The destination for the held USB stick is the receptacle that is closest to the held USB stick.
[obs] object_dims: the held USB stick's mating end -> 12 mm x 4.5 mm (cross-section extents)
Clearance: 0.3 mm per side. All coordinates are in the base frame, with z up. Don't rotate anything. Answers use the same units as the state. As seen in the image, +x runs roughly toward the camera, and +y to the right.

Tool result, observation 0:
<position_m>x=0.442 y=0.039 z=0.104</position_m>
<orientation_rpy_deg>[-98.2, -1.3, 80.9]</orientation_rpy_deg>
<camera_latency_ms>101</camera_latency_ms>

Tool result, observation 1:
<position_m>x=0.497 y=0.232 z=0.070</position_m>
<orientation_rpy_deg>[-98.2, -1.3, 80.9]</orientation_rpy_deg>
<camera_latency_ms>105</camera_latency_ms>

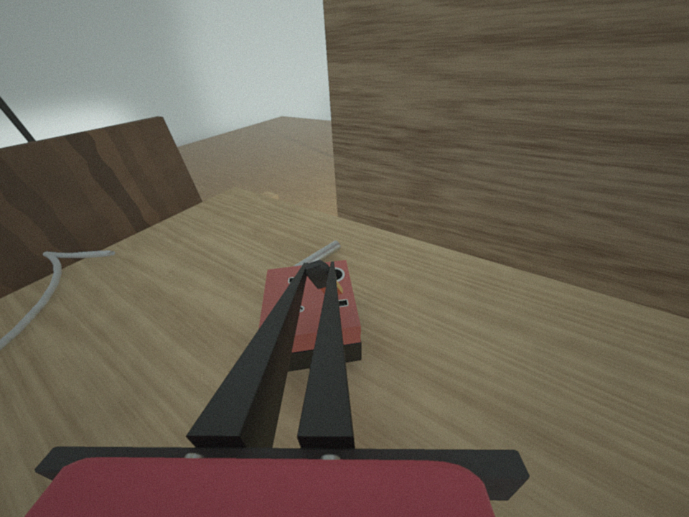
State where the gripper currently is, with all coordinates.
x=0.497 y=0.232 z=0.070

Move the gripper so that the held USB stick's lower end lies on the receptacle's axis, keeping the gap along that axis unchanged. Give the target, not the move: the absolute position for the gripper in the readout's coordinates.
x=0.498 y=0.234 z=0.070
